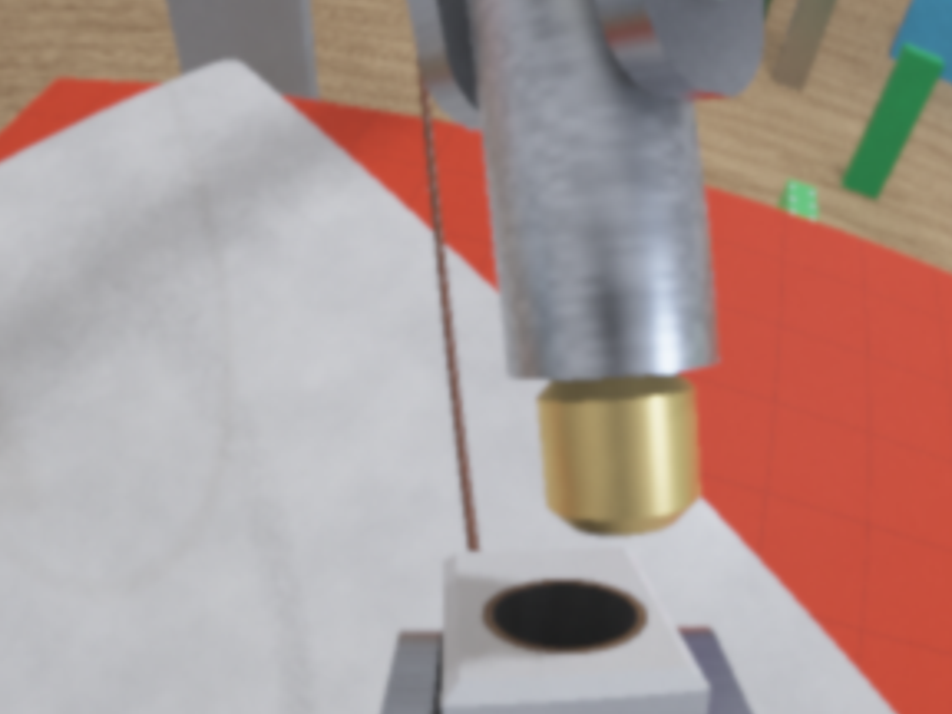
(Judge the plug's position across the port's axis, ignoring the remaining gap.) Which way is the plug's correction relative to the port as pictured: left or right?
Left
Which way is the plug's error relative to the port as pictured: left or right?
Right
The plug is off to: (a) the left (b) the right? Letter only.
b
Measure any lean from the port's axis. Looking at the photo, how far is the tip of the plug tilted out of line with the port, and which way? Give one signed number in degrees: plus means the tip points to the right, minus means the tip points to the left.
5°
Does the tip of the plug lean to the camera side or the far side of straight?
It leans to the camera side, by 4°.
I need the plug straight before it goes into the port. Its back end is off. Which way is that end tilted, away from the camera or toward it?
Away from the camera.
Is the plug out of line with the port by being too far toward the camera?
Yes
